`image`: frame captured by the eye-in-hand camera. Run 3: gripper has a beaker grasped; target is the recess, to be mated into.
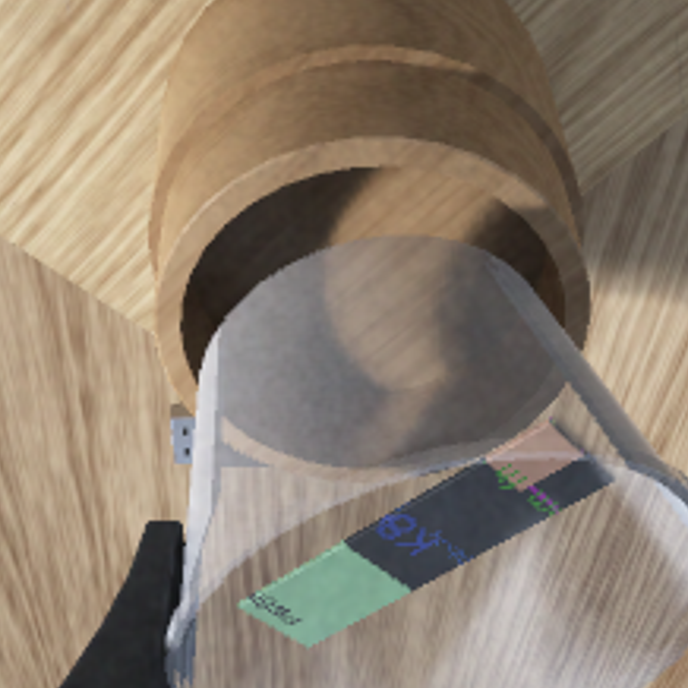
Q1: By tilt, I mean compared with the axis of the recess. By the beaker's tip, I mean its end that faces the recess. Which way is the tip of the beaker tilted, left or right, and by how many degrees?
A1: Left, 8.4 degrees

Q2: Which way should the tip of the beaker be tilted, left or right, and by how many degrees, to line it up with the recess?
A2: Right, 8.4 degrees

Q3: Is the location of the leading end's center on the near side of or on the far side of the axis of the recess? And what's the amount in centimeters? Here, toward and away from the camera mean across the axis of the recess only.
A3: Far side, 0.1 cm

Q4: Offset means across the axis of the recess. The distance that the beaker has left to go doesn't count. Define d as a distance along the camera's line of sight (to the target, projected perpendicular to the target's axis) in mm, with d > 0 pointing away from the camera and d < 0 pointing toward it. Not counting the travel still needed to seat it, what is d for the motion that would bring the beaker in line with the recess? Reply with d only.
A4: -1

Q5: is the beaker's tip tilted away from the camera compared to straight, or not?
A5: no

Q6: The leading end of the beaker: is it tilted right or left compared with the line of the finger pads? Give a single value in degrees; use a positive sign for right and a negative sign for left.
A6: -11.3
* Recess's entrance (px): (374,337)
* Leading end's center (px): (377,383)
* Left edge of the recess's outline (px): (184,352)
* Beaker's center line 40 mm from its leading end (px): (442,608)
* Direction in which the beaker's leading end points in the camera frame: [-0.21, -0.79, 0.57]
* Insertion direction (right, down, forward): [-0.06, -0.79, 0.62]
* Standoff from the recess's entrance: 0.8 cm
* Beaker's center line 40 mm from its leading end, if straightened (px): (395,607)
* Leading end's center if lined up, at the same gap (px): (377,375)
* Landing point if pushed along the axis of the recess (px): (374,345)
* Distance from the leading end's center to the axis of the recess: 0.2 cm
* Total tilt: 8.8°
